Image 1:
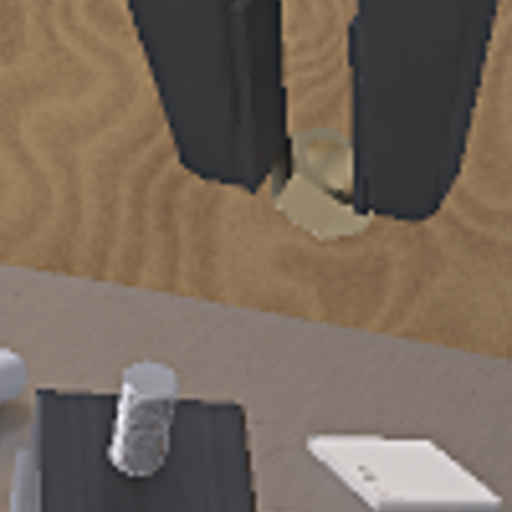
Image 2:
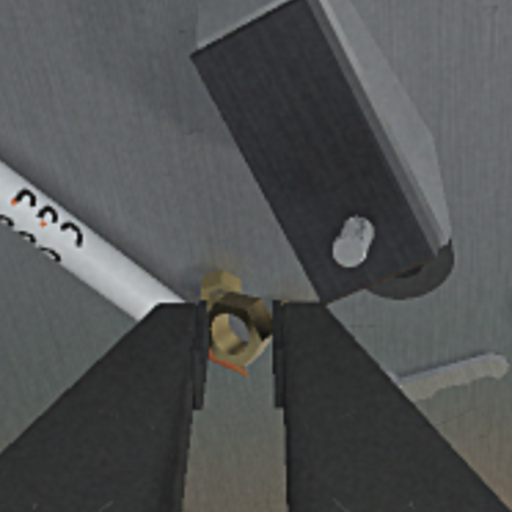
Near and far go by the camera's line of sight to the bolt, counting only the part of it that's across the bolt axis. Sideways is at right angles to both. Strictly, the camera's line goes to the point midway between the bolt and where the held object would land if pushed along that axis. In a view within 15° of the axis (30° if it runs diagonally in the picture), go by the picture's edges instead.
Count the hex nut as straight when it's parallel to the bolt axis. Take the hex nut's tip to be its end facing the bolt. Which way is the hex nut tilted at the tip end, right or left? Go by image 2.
Right
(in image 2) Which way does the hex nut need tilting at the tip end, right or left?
Left
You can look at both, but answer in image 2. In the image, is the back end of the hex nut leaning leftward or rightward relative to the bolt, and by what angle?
Leftward, 13.5°
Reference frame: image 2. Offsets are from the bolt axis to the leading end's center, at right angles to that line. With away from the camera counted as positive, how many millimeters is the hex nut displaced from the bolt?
8 mm
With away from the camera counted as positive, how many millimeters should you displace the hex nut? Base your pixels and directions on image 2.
-8 mm
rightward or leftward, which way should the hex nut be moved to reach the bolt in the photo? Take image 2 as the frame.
rightward
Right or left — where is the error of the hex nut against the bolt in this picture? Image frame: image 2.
Left
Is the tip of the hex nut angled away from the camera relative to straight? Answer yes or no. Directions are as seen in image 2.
no
